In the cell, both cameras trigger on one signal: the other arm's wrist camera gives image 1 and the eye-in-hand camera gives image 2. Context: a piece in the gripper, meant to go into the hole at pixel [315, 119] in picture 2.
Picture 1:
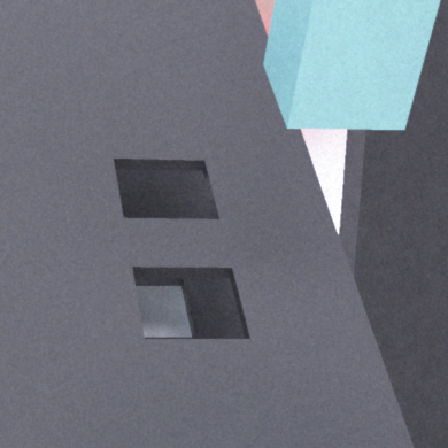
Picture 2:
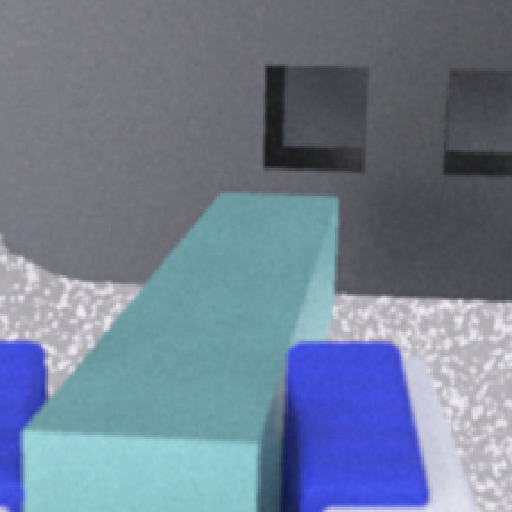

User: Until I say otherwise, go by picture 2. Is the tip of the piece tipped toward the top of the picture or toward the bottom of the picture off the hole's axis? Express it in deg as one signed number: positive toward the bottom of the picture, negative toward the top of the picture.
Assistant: +1

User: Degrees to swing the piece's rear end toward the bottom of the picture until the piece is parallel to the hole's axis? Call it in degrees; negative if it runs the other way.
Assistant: +1

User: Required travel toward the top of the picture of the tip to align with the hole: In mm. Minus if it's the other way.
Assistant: +11.6

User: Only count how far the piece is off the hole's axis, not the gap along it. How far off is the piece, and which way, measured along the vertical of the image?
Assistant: 11.6 mm toward the bottom

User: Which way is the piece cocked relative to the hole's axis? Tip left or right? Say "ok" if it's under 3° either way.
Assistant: ok

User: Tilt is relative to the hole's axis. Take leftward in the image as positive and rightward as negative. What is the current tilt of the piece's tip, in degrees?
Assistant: 2°
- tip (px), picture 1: (332, 96)
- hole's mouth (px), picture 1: (190, 301)
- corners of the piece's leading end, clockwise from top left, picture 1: (263, 64), (373, 66), (404, 129), (287, 128)
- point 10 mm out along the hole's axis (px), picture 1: (201, 243)
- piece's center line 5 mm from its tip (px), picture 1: (340, 57)
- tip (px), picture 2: (277, 253)
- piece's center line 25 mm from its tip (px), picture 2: (256, 297)
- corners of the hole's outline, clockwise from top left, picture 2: (265, 64), (369, 67), (364, 172), (262, 169)
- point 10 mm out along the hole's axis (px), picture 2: (307, 128)
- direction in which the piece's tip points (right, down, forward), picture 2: [0.16, -0.29, 0.94]
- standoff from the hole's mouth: 32.6 mm
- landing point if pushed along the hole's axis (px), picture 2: (306, 206)
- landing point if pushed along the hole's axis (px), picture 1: (277, 305)

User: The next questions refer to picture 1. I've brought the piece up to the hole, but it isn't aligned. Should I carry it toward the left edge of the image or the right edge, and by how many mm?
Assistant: The left edge, 11.2 mm

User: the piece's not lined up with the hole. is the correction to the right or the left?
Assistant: to the left
